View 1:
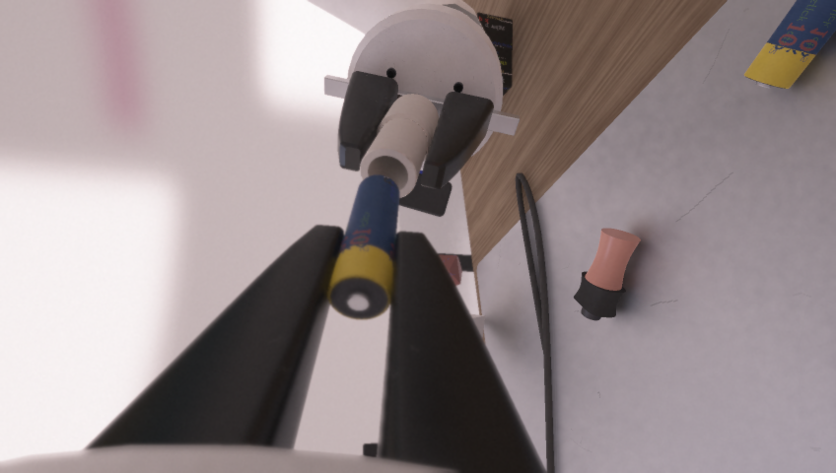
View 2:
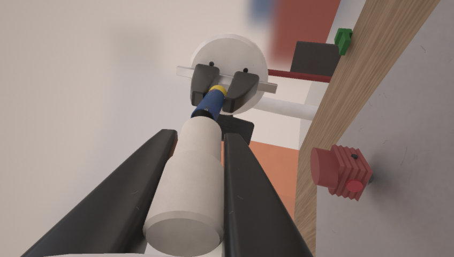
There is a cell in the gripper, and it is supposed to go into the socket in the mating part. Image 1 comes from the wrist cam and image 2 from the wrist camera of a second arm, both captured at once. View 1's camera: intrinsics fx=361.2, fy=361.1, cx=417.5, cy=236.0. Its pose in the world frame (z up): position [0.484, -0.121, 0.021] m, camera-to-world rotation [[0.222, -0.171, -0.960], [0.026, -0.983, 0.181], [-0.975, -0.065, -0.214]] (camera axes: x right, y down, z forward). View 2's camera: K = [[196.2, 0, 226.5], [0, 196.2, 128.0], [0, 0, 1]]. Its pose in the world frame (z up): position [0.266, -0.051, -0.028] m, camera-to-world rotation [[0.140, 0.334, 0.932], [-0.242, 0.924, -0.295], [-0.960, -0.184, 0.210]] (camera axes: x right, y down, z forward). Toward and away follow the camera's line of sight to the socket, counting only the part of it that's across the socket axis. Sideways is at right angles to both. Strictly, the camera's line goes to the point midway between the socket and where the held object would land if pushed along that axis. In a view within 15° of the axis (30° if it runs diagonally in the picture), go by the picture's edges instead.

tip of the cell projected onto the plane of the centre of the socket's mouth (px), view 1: (385, 178)
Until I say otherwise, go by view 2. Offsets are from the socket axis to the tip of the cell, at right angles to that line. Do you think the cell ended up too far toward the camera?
Yes
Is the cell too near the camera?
Yes
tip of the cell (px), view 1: (378, 193)
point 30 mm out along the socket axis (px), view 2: (206, 107)
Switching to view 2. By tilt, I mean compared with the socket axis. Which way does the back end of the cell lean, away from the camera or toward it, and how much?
Away from the camera, 4 degrees.
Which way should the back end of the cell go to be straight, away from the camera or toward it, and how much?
Toward the camera, 4 degrees.
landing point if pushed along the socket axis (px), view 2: (200, 130)
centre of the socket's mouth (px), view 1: (387, 174)
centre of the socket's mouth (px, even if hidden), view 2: (201, 133)
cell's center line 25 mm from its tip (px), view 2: (211, 104)
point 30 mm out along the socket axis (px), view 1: (364, 224)
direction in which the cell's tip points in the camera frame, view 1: [0.00, -0.57, 0.82]
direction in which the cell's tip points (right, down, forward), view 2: [-0.14, 0.45, -0.88]
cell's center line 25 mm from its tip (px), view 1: (371, 235)
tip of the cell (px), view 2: (202, 120)
